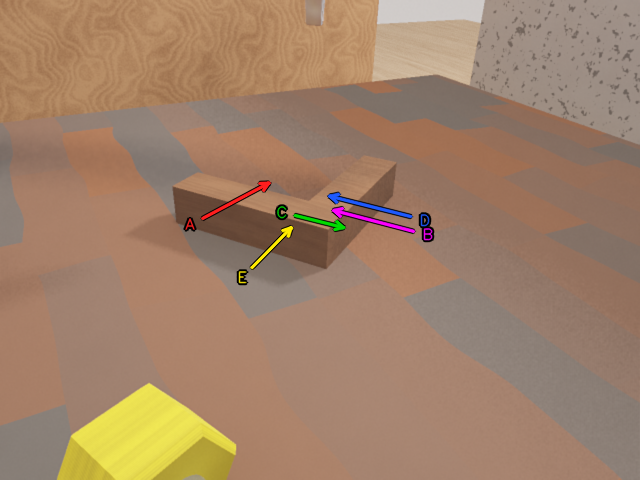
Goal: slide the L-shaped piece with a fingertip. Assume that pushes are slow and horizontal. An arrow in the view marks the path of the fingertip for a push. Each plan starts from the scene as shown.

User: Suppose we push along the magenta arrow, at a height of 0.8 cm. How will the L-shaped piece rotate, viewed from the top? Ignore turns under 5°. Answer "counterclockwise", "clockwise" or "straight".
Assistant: counterclockwise

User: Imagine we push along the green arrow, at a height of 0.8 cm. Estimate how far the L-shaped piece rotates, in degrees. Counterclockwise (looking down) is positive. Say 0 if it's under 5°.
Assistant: 0

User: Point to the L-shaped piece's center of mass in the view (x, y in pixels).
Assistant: (302, 208)
